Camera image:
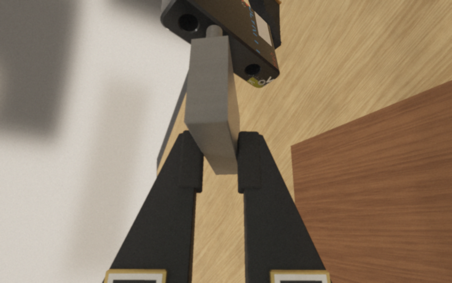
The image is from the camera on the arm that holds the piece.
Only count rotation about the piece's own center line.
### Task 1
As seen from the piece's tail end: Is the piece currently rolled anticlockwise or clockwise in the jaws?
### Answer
anticlockwise
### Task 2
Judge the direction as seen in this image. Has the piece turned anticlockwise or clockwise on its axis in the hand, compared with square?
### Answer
anticlockwise
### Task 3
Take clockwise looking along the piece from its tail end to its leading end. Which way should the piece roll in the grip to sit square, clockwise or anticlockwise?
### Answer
clockwise
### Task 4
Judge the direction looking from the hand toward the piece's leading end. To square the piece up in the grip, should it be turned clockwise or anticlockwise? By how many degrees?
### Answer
clockwise, 9 deg
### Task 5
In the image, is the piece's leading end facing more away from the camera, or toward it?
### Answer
away
